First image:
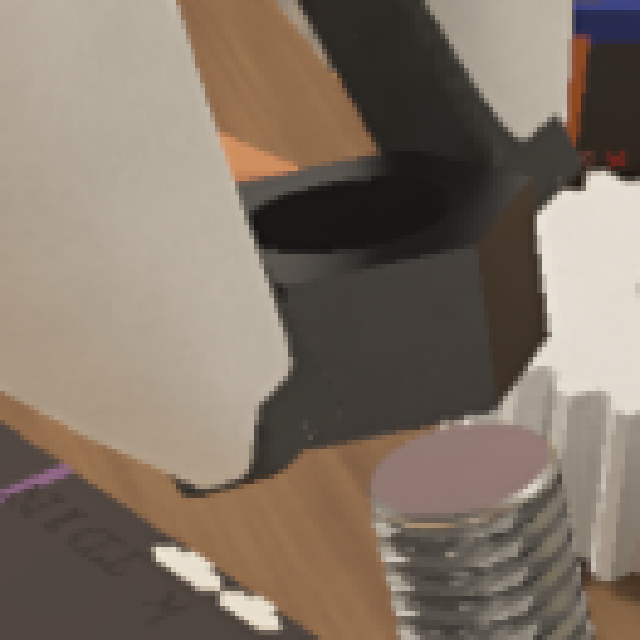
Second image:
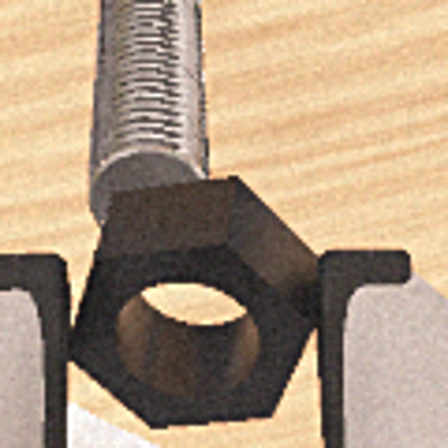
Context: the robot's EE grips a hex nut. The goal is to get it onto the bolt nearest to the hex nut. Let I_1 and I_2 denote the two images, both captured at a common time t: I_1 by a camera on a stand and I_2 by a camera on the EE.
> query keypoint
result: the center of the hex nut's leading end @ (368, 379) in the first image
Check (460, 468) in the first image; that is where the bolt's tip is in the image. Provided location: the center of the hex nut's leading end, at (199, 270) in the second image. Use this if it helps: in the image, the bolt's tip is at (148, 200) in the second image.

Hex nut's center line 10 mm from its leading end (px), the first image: (345, 218)
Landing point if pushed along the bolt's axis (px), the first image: (396, 504)
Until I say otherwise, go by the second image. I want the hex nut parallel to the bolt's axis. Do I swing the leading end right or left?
Left
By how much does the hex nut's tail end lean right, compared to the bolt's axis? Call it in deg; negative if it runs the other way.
-7.8
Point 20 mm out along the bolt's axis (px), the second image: (148, 334)
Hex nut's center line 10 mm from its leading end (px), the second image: (186, 340)
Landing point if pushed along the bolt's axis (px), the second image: (197, 216)
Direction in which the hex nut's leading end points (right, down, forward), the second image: [0.12, -0.65, 0.75]
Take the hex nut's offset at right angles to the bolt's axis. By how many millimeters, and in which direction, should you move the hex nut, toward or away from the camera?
1.9 mm toward the camera
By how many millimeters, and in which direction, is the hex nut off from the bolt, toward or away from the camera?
1.9 mm away from the camera
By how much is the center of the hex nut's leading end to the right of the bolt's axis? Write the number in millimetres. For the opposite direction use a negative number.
4.6
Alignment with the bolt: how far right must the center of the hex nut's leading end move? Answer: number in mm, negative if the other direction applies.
-4.6
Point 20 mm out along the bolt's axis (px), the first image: (397, 169)
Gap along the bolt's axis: 8.5 mm
